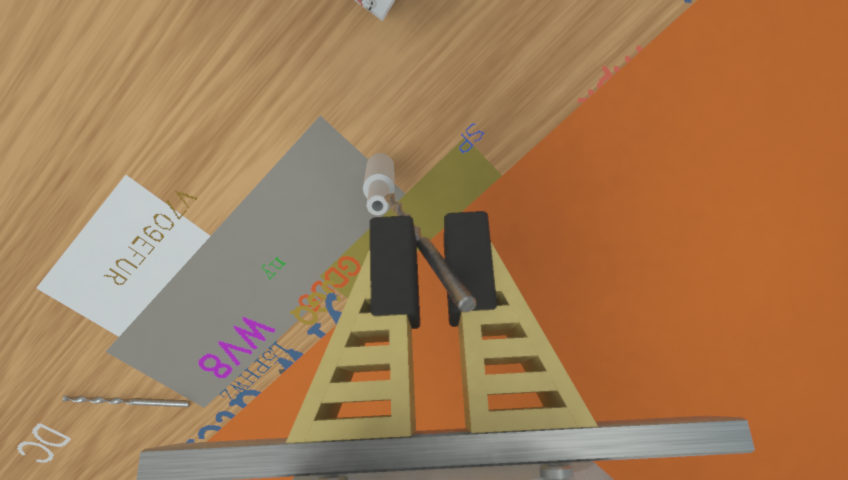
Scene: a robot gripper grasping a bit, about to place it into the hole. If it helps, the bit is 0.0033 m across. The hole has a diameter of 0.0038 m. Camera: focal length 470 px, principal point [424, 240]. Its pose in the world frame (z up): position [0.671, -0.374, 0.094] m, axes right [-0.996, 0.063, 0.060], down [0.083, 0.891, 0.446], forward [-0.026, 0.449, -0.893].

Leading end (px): [389, 196]
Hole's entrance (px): [377, 206]
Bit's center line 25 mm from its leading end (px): [413, 230]
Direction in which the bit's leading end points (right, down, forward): [-0.30, -0.41, 0.86]
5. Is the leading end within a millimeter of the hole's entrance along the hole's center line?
No
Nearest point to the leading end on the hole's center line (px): [376, 227]
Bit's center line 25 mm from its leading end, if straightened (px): [388, 234]
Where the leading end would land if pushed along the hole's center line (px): [389, 177]
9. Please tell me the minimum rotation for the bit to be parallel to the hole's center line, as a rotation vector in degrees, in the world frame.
[0, 14, 0]
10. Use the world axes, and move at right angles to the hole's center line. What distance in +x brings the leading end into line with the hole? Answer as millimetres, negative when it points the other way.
4.9
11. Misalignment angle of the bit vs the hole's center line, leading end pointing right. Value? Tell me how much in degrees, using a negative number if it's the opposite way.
-14
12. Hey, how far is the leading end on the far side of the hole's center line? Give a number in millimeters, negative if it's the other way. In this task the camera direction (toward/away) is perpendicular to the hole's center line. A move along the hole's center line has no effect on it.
-10.0
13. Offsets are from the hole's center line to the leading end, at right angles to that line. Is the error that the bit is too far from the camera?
No
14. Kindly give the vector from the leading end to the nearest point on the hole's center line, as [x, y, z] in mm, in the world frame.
[4.9, 9.4, 0.0]
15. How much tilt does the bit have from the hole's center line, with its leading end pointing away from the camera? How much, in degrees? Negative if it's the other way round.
3
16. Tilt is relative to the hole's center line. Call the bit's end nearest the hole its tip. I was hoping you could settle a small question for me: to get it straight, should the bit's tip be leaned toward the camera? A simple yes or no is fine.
Yes
